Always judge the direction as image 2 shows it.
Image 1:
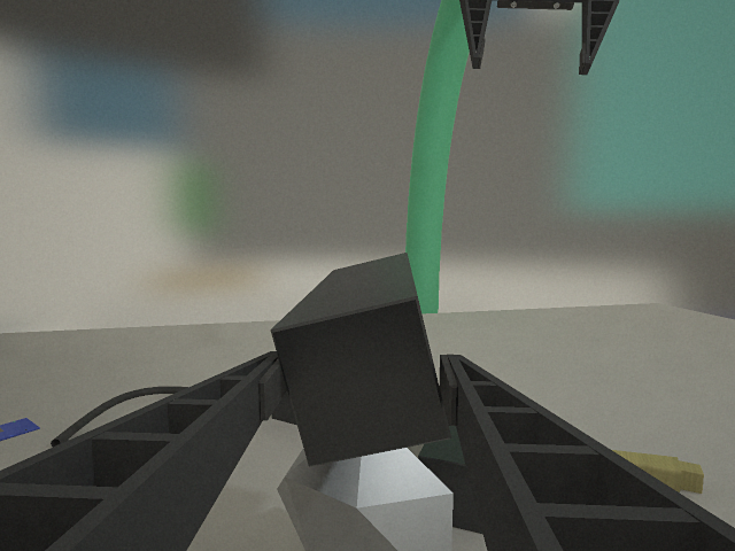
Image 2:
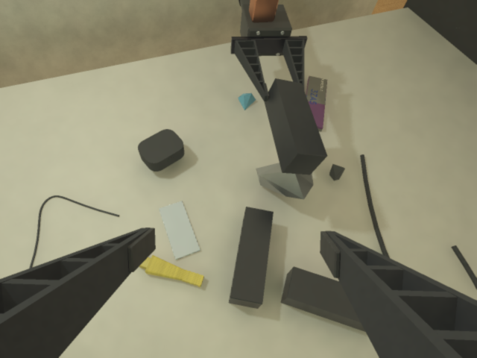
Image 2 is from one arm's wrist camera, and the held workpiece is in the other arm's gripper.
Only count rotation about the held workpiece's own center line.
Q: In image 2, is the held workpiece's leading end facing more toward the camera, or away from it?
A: Toward
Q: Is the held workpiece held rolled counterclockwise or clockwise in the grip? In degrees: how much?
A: Clockwise, 14°
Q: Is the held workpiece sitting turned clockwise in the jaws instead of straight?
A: Yes
